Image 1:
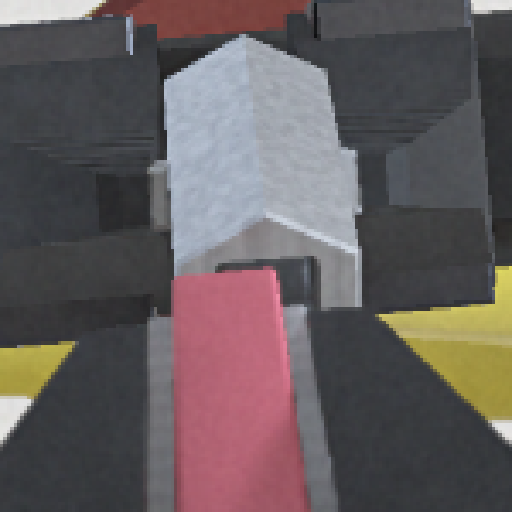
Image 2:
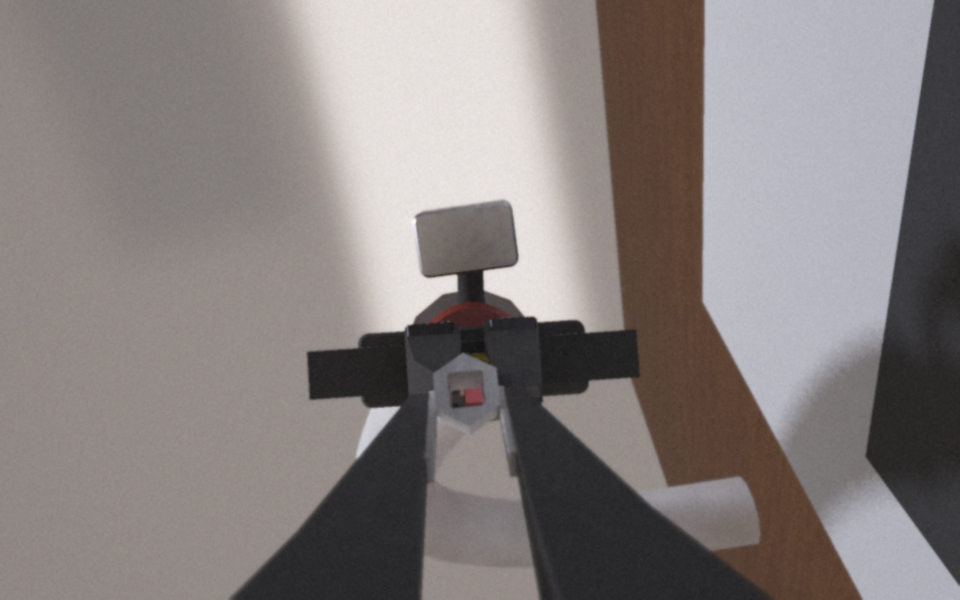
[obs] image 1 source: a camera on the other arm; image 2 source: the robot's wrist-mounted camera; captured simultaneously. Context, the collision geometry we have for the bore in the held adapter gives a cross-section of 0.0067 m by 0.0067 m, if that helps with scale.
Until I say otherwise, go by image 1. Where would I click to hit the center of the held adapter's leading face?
(269, 303)

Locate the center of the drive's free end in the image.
(227, 321)

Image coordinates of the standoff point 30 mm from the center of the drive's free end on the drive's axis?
(215, 167)

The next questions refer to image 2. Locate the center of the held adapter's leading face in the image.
(467, 404)

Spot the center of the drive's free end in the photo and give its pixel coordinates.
(478, 388)

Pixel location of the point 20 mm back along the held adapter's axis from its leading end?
(466, 392)

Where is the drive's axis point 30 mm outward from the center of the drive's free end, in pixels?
(481, 402)

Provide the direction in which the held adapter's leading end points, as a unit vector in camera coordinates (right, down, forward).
[-0.01, 0.26, 0.96]

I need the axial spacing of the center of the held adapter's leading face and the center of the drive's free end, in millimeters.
9 mm

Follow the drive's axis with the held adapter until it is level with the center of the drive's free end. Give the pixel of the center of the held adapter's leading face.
(467, 400)

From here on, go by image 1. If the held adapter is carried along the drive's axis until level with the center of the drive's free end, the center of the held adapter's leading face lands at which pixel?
(275, 355)

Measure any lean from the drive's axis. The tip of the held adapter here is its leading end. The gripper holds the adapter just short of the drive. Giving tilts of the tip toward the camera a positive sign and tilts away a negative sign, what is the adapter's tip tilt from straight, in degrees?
-12.7°

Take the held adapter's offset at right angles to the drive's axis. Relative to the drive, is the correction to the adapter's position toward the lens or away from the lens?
Toward the lens

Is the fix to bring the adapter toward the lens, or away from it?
Toward the lens, 3 mm.
